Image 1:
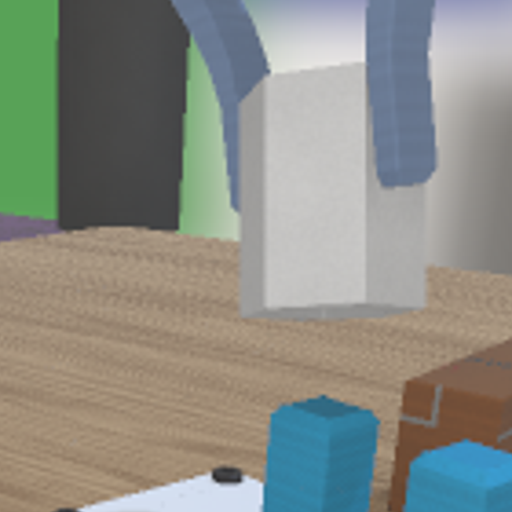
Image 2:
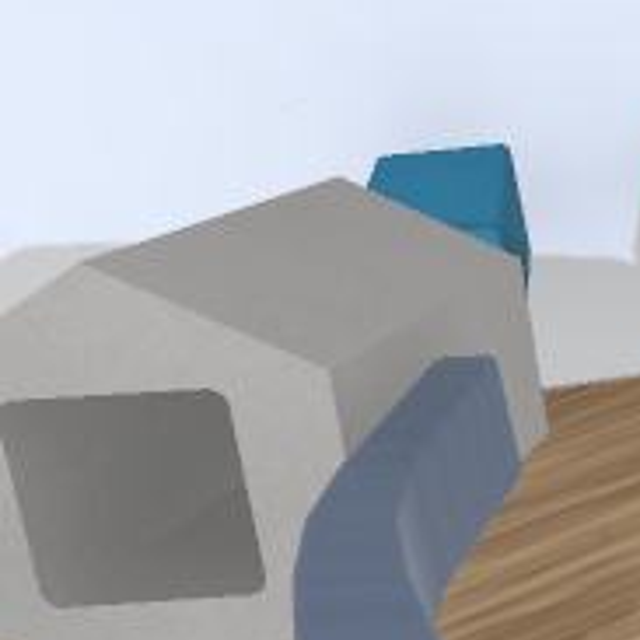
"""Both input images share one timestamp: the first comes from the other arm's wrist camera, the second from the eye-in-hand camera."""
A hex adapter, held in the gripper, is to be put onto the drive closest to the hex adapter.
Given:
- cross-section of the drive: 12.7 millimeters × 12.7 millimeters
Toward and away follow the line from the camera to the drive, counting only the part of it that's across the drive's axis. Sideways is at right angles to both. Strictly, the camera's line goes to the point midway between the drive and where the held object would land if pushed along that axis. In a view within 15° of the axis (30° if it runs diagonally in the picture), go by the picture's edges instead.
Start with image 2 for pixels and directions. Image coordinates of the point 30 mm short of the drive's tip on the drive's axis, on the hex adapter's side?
(402, 454)

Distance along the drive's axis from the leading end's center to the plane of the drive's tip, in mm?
14.4 mm

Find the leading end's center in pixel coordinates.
(374, 356)

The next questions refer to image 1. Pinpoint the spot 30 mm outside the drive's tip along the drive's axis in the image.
(347, 215)

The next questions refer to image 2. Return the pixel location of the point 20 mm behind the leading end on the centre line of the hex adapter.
(251, 429)

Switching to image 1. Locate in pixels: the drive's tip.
(326, 407)

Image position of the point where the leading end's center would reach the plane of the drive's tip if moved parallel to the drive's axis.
(320, 400)

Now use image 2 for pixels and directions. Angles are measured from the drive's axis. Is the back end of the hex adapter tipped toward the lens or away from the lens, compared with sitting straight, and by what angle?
Toward the lens, 3°

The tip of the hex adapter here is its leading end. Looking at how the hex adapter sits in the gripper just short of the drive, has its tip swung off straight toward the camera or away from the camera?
Its tip has swung 3° away from the camera.

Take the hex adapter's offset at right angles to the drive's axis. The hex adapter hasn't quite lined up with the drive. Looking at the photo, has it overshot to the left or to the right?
It has overshot to the left.

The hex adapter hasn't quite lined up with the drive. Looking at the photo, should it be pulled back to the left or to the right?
It should be pulled back to the right.

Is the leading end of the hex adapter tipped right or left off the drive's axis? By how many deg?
17 degrees right

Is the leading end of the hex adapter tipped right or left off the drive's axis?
right

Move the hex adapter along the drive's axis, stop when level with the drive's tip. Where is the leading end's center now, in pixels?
(392, 294)

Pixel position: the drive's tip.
(433, 310)

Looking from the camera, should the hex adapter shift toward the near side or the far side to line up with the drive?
Far side

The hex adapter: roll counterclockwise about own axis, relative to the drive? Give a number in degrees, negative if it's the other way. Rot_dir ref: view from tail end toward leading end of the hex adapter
0

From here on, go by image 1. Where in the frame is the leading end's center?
(329, 313)
